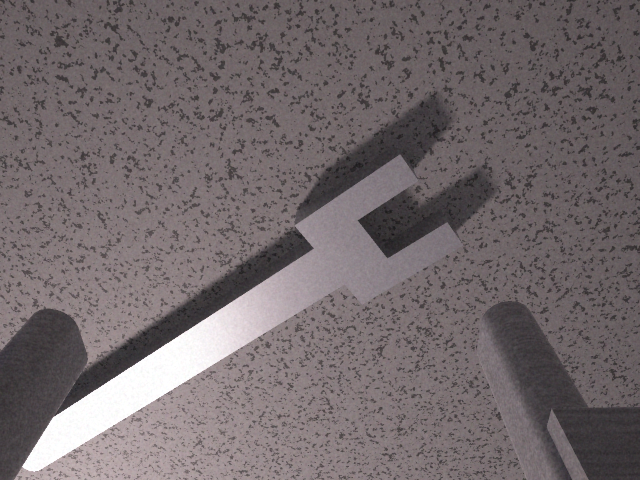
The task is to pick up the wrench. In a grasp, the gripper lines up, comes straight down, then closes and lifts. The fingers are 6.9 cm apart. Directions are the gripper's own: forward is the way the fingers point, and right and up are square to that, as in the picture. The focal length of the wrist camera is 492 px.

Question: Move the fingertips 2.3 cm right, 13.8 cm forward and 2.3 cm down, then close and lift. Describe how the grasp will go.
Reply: It swings in the fingers, since they grip too far from its center of mass.

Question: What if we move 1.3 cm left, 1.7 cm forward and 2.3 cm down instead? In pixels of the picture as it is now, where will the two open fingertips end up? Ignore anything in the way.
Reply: (88, 368) and (387, 364)
